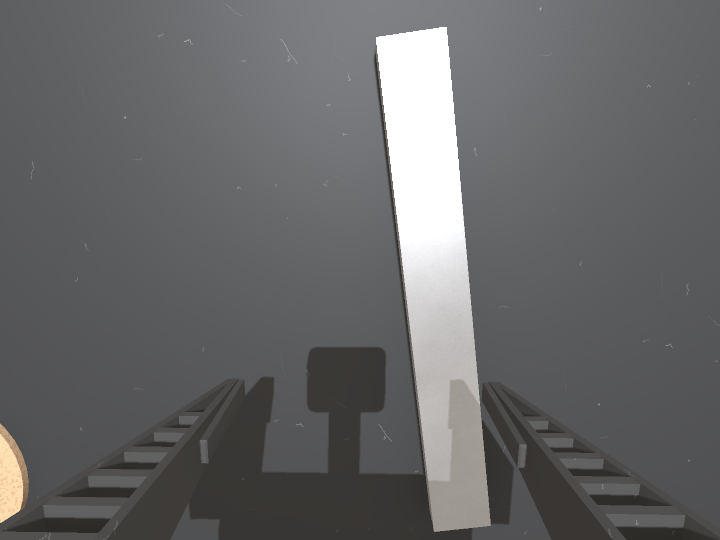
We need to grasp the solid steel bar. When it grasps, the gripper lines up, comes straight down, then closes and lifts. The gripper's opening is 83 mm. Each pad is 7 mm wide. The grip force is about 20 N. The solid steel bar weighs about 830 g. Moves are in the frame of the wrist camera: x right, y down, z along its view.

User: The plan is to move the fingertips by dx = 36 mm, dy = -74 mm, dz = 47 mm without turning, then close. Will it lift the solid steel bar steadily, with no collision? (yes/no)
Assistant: no

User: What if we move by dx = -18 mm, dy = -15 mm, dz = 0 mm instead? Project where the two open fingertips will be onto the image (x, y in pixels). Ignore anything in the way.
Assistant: [192, 344] and [429, 347]

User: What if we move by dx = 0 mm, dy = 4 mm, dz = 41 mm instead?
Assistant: [269, 372] and [456, 375]
